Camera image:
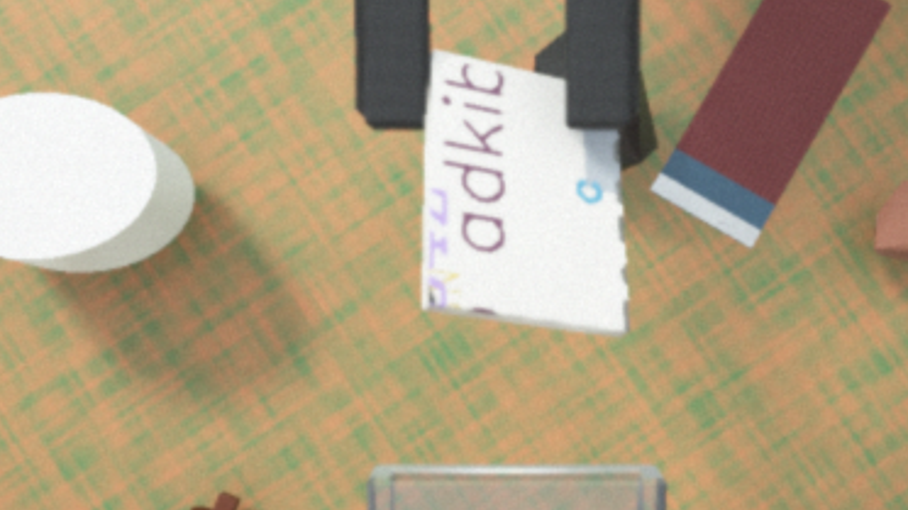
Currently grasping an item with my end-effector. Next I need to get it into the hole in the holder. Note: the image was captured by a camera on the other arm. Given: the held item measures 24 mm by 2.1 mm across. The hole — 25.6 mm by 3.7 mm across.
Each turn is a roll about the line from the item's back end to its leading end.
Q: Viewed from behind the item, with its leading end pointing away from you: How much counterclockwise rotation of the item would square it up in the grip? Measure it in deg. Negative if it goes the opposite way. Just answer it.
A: -22
